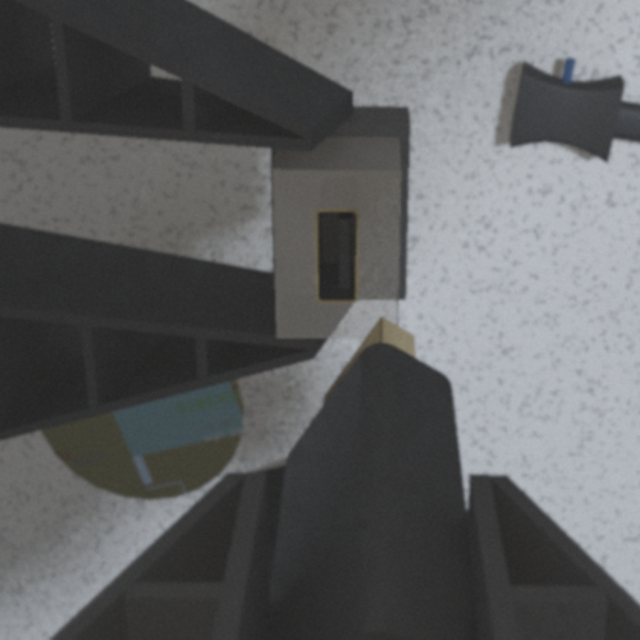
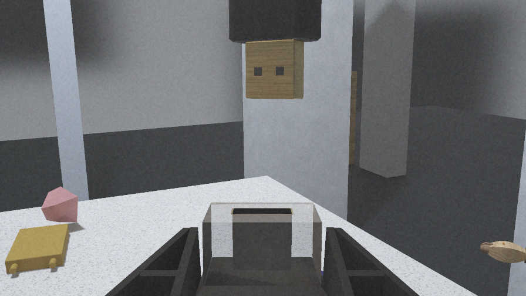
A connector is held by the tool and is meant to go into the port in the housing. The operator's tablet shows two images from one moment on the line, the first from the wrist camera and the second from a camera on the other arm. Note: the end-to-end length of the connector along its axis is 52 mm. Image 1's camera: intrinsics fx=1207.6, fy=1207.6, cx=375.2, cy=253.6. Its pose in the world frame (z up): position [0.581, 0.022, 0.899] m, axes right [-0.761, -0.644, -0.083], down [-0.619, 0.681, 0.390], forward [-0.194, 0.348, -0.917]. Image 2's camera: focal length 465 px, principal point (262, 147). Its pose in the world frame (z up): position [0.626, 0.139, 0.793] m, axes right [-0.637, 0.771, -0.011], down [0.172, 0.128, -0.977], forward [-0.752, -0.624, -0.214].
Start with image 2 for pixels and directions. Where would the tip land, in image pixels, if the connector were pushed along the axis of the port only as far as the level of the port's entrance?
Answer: (273, 206)

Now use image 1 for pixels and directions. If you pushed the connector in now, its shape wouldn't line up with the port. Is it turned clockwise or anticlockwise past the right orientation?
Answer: It's turned clockwise past it.

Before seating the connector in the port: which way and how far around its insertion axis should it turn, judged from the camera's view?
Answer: counterclockwise 32°

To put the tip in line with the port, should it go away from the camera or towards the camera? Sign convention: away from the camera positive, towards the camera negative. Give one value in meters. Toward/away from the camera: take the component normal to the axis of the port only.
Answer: -0.002

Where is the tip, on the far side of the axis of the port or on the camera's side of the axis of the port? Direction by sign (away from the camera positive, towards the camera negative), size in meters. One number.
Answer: 0.002

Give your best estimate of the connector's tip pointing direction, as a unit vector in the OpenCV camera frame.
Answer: [0.00, -0.40, 0.92]

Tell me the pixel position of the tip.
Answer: (368, 366)

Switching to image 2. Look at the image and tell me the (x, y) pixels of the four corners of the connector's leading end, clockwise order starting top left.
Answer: (245, 98), (256, 98), (304, 98), (294, 99)

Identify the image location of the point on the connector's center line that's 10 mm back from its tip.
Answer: (274, 50)

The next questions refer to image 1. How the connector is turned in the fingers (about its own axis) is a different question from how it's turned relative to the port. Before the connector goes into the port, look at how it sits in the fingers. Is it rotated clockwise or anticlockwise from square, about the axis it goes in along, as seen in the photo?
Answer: It's rotated clockwise from square.

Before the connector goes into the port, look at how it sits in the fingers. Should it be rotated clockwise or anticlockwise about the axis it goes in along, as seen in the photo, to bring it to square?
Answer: It should be rotated anticlockwise.

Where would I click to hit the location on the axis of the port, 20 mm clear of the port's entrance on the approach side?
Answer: (331, 329)

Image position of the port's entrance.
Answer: (337, 256)

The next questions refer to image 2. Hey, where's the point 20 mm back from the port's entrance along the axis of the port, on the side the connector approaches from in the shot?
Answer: (262, 116)

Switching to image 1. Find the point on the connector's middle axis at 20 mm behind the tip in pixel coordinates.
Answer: (367, 469)

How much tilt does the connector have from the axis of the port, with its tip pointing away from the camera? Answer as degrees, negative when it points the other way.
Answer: 0

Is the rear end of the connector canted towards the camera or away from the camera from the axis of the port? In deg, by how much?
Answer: 0°

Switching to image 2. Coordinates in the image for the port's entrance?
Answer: (262, 211)

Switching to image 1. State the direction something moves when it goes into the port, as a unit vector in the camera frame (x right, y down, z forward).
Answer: [0.00, -0.40, 0.92]

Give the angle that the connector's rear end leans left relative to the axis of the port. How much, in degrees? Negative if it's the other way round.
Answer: 0

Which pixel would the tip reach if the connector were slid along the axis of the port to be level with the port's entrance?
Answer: (369, 275)

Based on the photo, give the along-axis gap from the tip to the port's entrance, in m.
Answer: 0.024

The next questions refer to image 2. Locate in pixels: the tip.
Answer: (274, 98)
